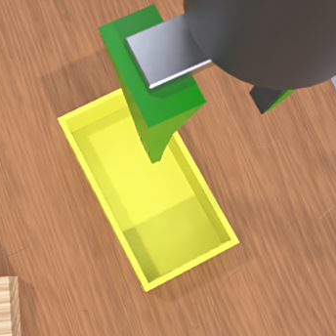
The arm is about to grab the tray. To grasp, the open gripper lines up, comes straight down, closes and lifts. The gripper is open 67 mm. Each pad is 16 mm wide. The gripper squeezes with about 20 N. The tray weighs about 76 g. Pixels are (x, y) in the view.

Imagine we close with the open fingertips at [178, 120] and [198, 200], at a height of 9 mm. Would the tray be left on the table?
Yes
